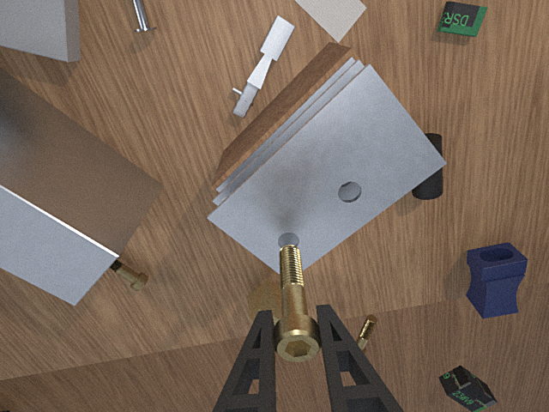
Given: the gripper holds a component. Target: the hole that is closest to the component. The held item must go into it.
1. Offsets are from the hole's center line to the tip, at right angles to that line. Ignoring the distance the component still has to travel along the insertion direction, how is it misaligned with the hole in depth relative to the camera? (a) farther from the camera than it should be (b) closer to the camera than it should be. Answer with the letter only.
b
